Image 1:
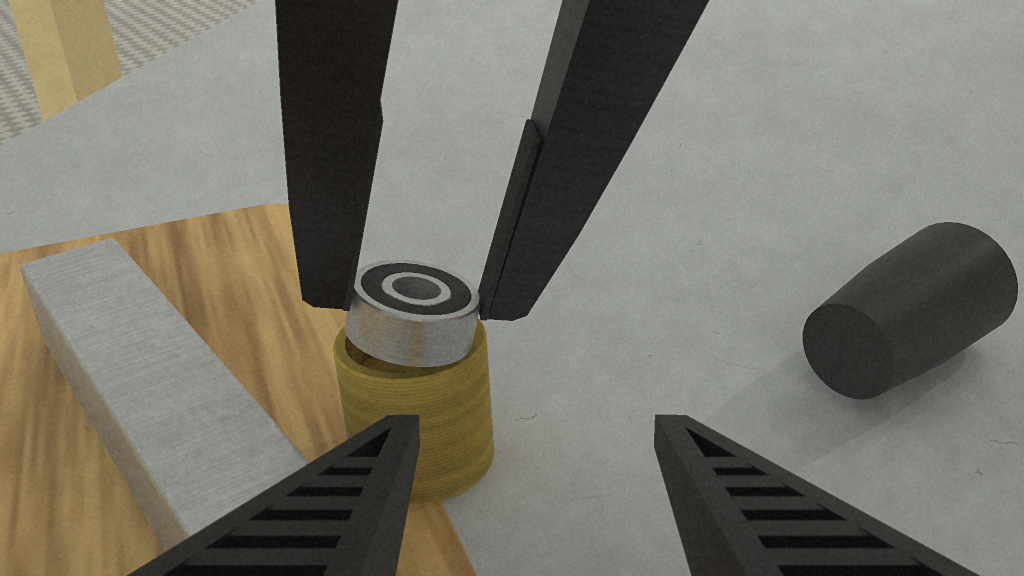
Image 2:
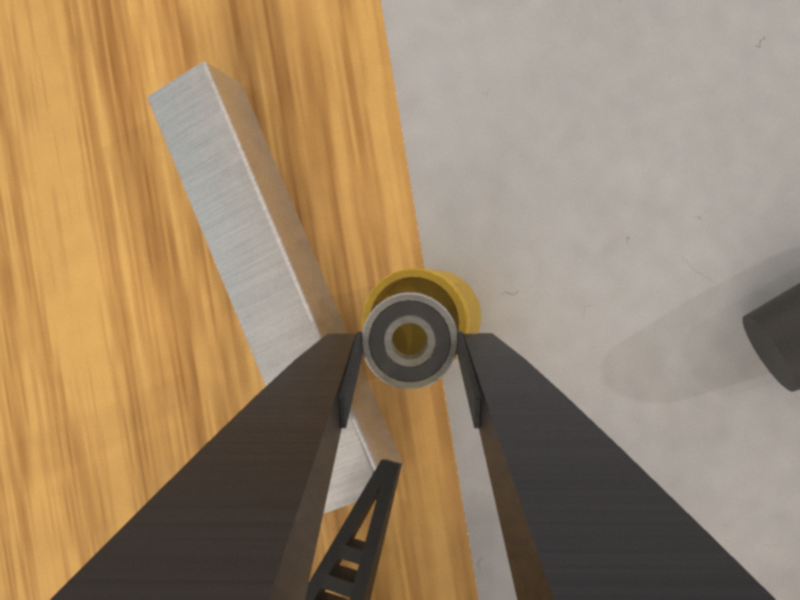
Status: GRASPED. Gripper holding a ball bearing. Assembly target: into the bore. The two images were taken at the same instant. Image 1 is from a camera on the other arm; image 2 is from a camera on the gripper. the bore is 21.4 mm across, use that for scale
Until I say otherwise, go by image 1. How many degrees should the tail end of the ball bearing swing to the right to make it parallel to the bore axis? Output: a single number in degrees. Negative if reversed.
-14
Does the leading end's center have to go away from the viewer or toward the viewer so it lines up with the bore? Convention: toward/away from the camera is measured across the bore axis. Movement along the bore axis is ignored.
Away
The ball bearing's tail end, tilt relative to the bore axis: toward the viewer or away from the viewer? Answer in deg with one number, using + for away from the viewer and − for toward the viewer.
1
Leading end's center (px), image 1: [409, 332]
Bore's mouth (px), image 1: [409, 336]
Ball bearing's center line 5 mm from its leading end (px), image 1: [413, 305]
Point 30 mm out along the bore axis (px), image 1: [390, 166]
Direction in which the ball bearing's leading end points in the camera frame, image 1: [-0.19, 0.88, 0.43]
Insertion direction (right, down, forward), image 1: [0.05, 0.87, 0.49]
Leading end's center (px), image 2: [409, 337]
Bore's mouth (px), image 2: [413, 323]
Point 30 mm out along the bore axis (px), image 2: [374, 335]
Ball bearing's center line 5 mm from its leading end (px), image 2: [409, 339]
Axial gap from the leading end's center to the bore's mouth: 2.6 mm
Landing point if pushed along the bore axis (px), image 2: [412, 336]
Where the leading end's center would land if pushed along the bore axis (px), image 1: [410, 346]
